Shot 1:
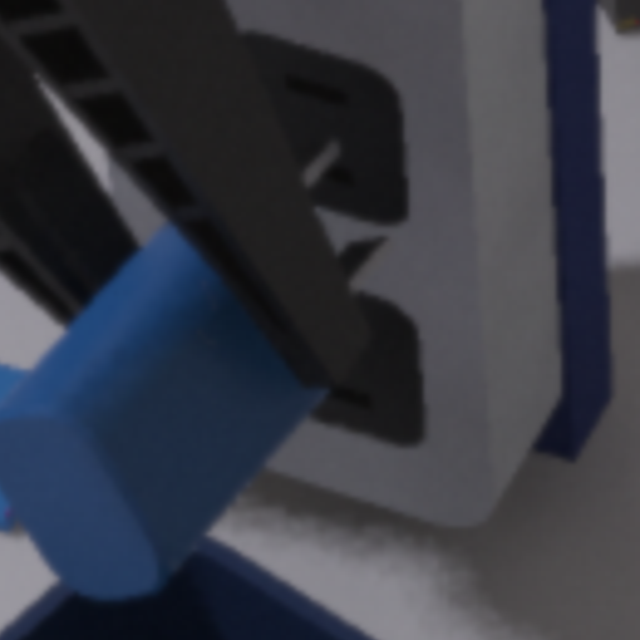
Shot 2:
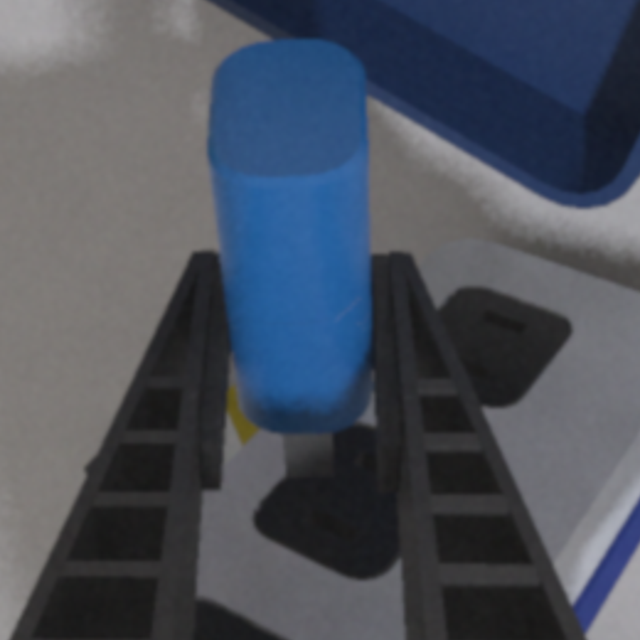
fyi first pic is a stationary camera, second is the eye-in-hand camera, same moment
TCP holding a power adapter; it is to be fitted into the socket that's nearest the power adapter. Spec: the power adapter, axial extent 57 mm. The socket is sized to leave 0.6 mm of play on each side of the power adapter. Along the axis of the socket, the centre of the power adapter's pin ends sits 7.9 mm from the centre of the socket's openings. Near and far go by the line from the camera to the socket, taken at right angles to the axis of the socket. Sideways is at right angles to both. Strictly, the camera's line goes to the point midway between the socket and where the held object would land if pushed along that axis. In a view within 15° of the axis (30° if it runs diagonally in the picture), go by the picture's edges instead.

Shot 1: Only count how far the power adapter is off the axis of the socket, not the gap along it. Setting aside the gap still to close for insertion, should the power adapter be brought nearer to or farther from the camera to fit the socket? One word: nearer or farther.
farther
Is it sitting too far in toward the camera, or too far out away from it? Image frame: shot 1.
Too far in toward the camera
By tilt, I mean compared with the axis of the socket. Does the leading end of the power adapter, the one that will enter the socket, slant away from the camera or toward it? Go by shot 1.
away
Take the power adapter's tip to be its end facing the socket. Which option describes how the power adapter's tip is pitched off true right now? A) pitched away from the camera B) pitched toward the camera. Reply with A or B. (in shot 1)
A
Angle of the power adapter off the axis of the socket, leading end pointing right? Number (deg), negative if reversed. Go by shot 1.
6
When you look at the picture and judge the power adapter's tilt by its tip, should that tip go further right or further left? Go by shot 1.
The tip should go further left.
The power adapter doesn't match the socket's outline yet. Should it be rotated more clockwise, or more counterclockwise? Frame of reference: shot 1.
It should be rotated more clockwise.
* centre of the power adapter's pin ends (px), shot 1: (346, 195)
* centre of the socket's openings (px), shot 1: (319, 130)
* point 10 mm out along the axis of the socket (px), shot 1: (278, 192)
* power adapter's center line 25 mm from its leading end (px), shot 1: (228, 328)
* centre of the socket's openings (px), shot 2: (356, 495)
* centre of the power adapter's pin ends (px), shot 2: (310, 435)
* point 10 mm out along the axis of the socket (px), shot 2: (357, 442)
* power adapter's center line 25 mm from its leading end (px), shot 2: (301, 309)
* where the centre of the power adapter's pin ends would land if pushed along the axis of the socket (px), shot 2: (310, 477)
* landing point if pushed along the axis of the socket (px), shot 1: (378, 145)
